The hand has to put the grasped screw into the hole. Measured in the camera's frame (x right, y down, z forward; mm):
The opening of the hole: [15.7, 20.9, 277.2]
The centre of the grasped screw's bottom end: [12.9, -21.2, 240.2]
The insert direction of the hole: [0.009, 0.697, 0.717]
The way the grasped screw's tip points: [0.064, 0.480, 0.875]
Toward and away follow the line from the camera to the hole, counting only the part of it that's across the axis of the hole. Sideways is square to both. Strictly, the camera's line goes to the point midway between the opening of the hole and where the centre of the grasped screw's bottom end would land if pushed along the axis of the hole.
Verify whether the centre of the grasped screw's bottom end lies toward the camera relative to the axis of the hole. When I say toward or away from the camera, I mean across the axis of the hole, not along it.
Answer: no
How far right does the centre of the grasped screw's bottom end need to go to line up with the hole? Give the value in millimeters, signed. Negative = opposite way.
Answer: +2.6
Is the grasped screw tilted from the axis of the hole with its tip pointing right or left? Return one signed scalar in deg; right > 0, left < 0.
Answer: +2
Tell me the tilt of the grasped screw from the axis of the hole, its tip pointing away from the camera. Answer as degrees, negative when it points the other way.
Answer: +16
